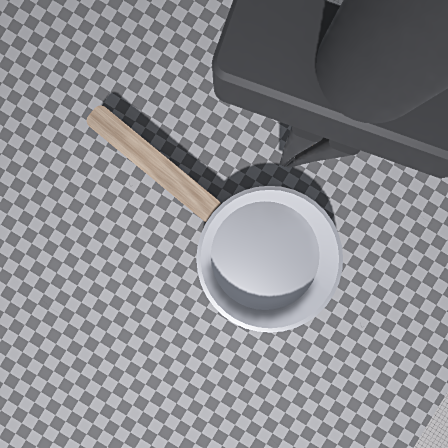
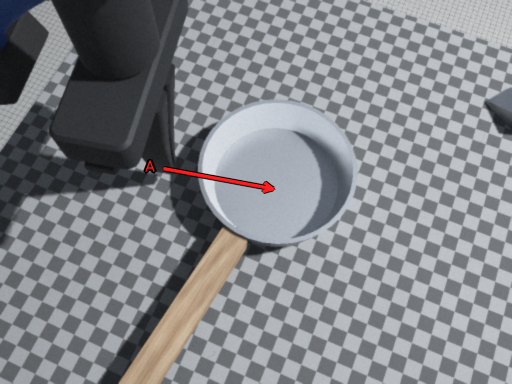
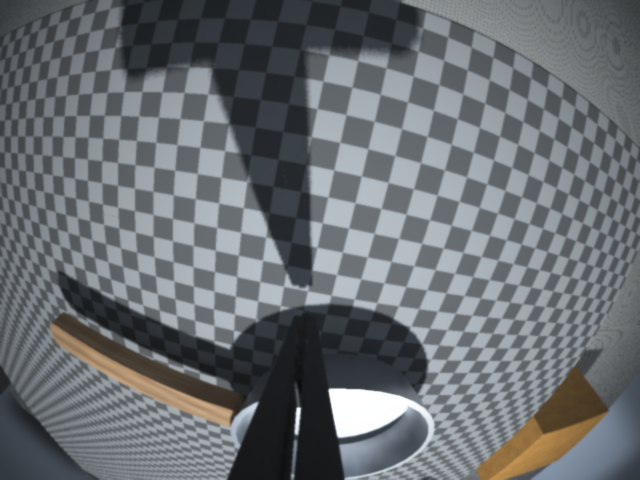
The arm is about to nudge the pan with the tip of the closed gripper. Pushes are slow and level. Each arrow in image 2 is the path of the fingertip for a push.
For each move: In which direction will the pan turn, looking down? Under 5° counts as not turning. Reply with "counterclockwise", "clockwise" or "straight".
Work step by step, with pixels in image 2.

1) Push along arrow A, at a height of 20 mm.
Center of mass: [267, 191]
Path: [164, 168] to [272, 188]
The line of the push goes through the center of mass.
That leaves almost no lever to turn it.
Answer: straight
